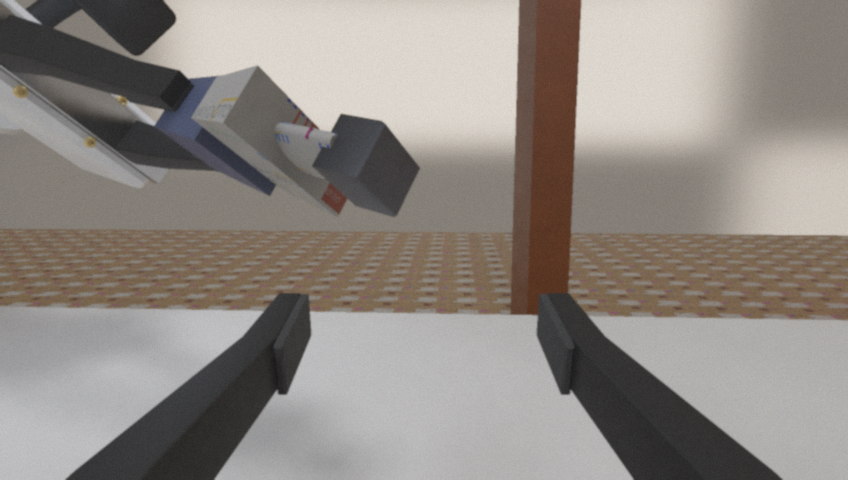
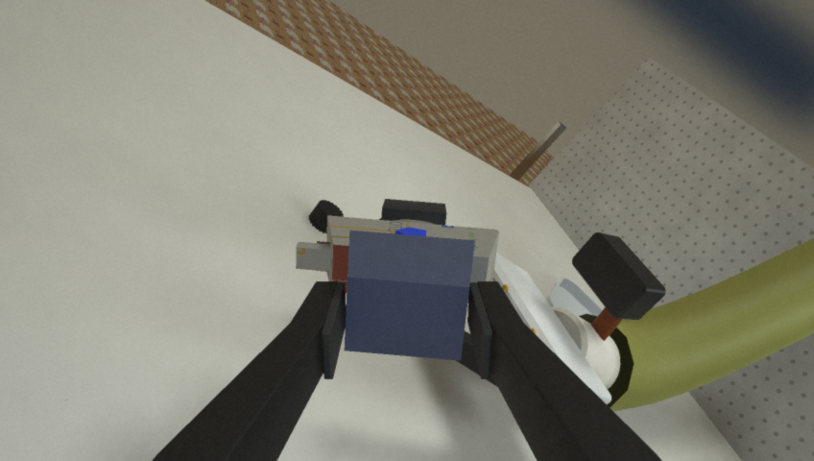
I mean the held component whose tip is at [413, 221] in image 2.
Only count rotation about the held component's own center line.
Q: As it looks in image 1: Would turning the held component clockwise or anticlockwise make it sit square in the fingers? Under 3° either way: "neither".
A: clockwise
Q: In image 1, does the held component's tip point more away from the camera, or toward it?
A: toward
